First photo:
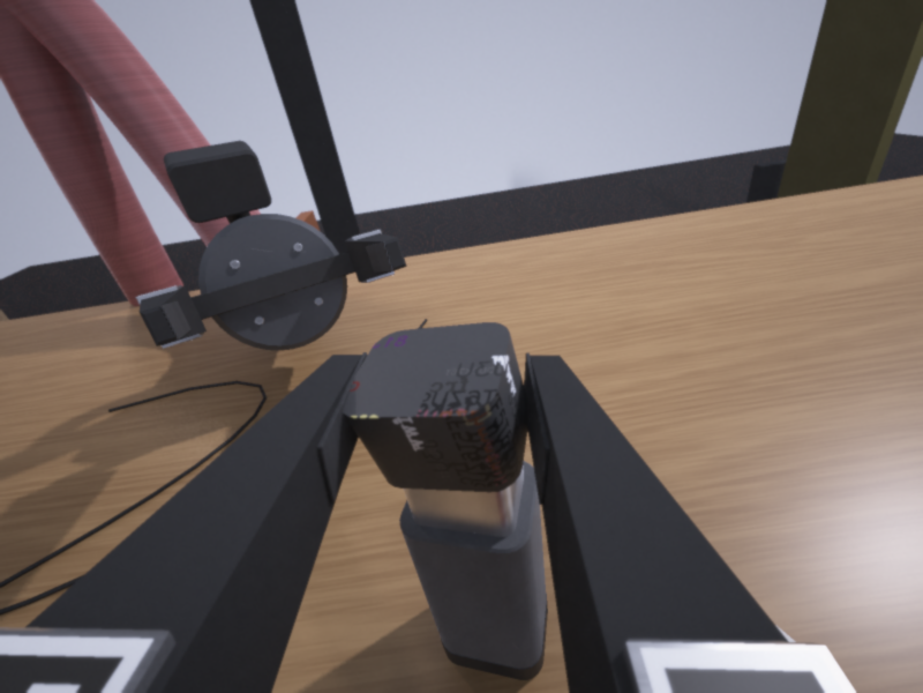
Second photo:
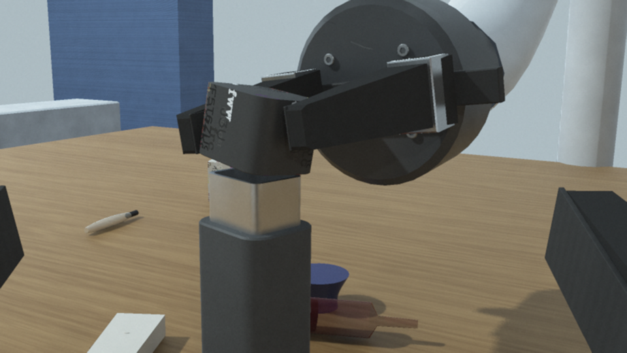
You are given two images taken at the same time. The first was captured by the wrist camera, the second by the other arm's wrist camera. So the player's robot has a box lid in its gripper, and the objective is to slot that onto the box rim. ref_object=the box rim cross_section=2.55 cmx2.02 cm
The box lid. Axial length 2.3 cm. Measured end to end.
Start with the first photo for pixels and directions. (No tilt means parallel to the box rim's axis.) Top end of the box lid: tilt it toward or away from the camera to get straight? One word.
away

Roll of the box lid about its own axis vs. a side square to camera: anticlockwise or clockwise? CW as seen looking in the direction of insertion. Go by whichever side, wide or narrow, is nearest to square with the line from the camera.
Clockwise

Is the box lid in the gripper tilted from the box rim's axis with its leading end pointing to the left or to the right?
Right

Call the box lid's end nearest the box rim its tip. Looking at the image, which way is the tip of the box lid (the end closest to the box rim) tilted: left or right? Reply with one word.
right

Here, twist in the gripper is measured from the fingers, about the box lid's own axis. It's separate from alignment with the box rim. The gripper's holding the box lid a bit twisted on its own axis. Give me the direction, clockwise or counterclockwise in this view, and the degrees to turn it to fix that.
Counterclockwise, 11.7°

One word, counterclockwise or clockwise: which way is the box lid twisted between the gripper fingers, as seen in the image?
clockwise

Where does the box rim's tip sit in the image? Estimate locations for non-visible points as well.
(461, 451)

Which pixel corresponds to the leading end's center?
(458, 439)

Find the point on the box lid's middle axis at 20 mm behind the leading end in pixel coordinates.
(430, 376)

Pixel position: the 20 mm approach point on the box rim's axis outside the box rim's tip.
(447, 383)

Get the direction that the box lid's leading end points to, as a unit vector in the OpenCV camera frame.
[0.26, 0.77, 0.58]

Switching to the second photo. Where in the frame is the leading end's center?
(254, 162)

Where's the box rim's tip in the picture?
(254, 174)

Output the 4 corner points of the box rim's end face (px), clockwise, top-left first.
(205, 172), (253, 164), (304, 176), (255, 184)

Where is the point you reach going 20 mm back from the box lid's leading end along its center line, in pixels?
(263, 100)

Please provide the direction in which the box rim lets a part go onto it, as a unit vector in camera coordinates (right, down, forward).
[-0.01, 0.98, 0.20]

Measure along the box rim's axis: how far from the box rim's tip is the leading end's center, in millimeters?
4 mm

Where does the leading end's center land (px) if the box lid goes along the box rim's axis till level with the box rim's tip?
(254, 174)

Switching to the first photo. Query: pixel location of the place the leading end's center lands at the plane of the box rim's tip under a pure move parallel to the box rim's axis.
(460, 451)
